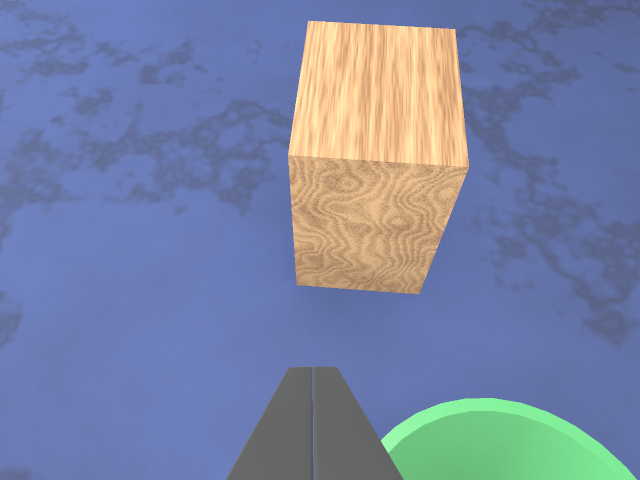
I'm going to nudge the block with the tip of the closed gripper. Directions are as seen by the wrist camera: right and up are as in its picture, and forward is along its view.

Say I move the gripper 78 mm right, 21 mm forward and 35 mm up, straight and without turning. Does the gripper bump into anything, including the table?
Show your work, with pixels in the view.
Path of the gripper's tip: (312, 373) to (579, 235)
Height above the table: 46 mm to 48 mm
Nothing is in the way.
Answer: No.

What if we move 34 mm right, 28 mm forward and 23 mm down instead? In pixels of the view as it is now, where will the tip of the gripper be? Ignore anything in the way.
(424, 423)

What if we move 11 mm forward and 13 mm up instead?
(313, 314)
